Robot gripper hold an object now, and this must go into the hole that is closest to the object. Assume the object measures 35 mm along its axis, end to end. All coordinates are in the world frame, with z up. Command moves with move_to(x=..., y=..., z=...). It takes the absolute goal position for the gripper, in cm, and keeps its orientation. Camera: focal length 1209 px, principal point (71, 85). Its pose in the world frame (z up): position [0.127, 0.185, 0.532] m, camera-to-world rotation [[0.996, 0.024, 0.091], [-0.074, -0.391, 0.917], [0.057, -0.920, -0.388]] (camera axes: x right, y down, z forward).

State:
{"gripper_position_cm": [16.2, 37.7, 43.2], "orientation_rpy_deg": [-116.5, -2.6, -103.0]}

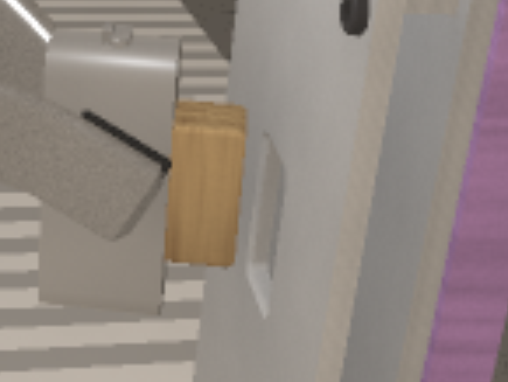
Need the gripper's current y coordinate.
37.7
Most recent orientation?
[-116.5, -2.6, -103.0]
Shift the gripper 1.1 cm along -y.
move_to(x=16.2, y=36.6, z=43.2)
